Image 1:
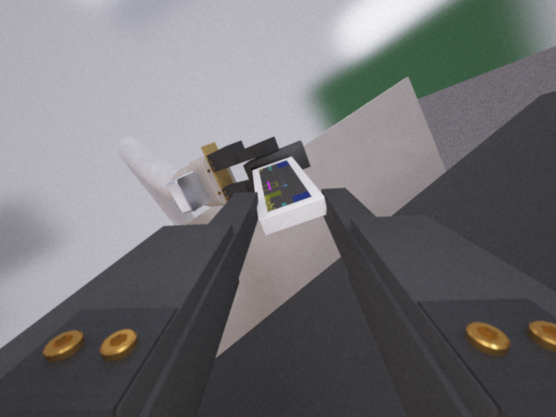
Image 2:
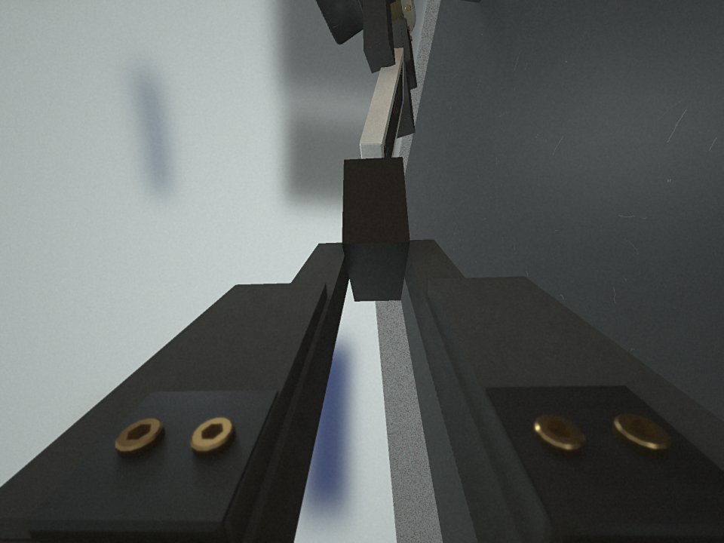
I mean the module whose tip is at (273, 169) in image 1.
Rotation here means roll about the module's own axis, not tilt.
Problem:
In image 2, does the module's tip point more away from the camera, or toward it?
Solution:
toward
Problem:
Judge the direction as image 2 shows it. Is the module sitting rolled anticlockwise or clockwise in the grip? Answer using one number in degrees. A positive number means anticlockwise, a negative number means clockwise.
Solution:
-14.3
